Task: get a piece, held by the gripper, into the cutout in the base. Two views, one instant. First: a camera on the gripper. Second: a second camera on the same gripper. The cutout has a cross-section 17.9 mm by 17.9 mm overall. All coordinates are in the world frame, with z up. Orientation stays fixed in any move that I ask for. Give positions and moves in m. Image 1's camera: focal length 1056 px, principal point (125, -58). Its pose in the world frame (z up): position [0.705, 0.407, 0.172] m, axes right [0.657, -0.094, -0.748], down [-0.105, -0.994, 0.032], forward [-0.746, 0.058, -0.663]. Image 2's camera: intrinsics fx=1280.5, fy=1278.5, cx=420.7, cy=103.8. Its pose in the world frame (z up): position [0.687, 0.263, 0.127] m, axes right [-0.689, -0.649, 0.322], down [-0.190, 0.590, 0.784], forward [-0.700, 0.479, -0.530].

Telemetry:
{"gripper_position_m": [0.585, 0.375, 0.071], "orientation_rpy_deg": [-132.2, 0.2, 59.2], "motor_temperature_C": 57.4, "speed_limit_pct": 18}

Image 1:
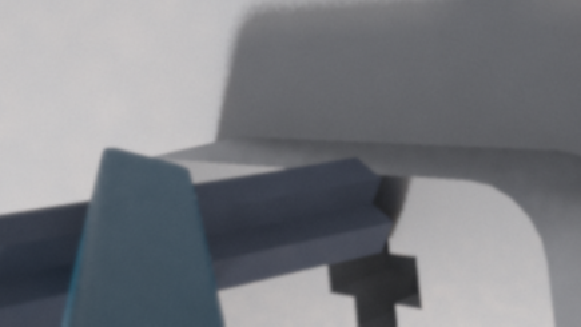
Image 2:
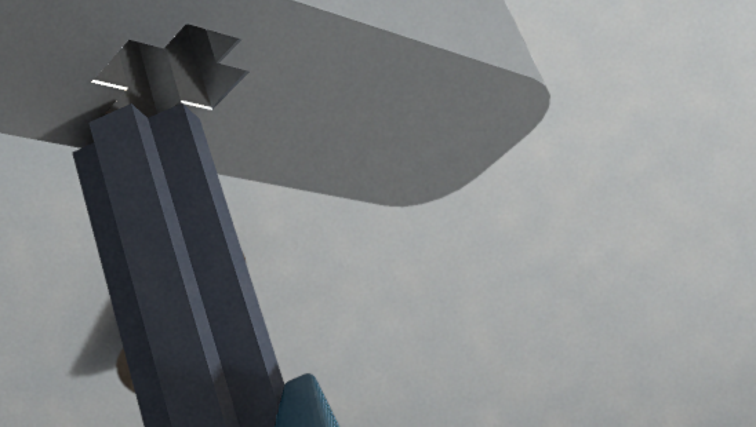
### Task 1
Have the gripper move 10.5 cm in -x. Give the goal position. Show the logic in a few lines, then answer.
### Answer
Now at [0.585, 0.375, 0.071]
Move by [-0.105, 0.000, 0.000]
x: 0.585 - 0.105 = 0.480
y: 0.375 + 0.000 = 0.375
z: 0.071 + 0.000 = 0.071
Answer: [0.480, 0.375, 0.071]
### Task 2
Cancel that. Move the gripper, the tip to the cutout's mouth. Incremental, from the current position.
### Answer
[0.002, -0.011, -0.001]
